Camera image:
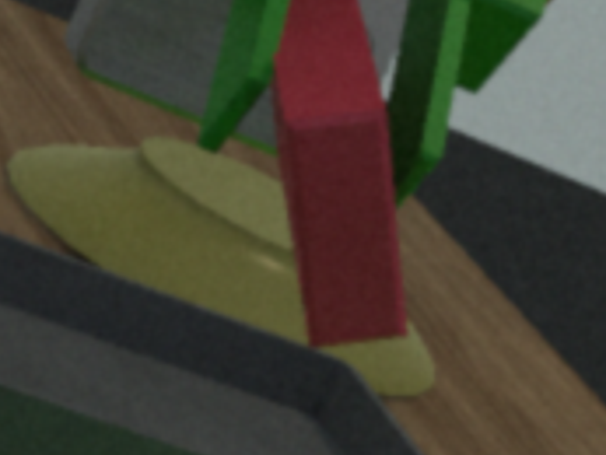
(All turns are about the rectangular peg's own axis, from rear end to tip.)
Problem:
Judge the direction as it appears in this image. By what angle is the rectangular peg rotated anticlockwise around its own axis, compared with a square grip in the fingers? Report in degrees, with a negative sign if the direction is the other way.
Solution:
32

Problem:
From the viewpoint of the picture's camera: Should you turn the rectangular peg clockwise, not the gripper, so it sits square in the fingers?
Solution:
Yes

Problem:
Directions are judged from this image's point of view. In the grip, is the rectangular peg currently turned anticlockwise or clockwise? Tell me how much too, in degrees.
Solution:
32 degrees anticlockwise
